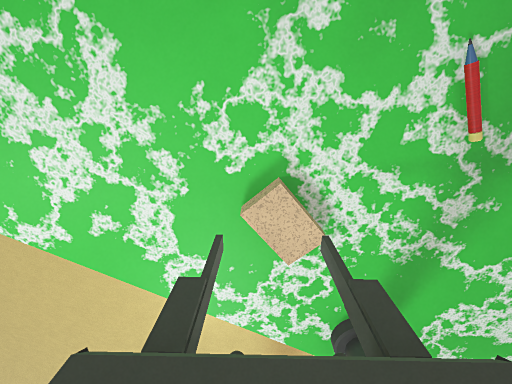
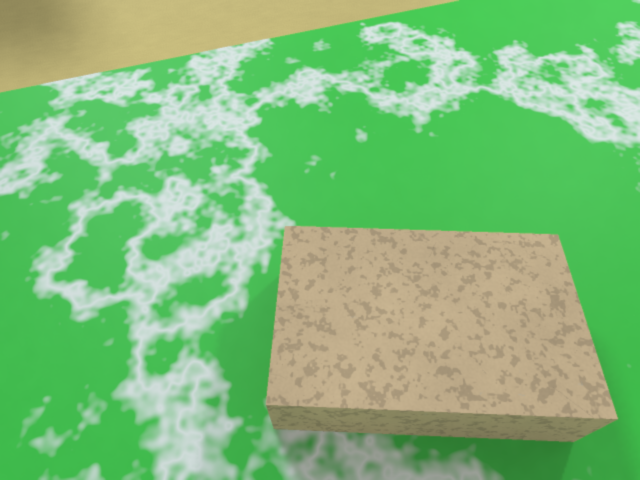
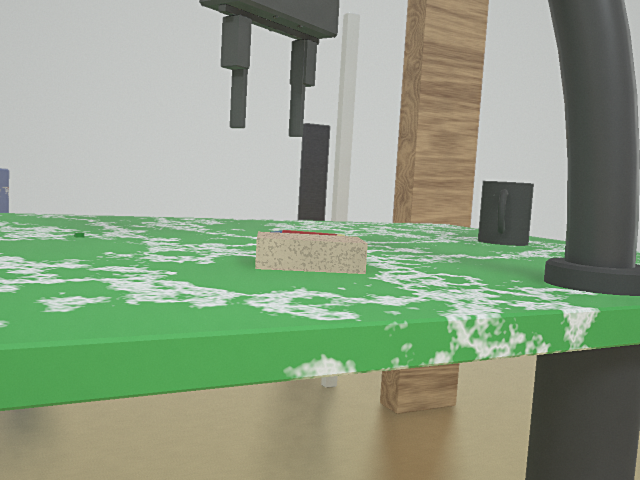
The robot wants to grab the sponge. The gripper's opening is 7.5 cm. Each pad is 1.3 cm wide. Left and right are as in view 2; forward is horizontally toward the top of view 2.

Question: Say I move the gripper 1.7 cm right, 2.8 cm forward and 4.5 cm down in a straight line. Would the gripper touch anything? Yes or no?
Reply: No
